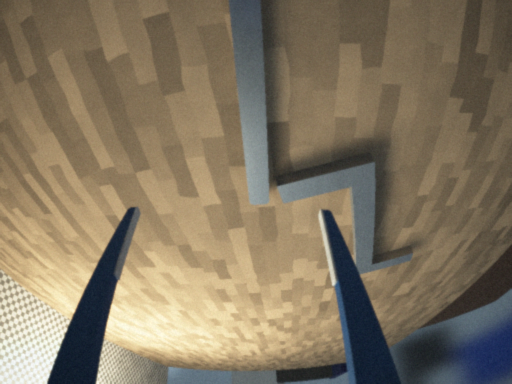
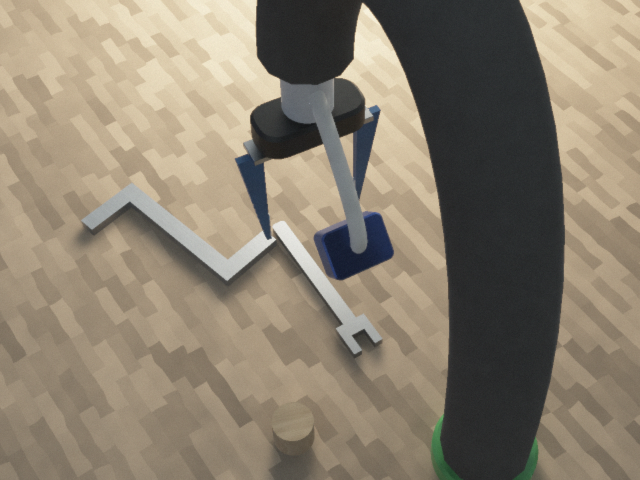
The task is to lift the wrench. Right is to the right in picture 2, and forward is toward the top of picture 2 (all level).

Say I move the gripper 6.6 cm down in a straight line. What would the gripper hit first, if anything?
The table
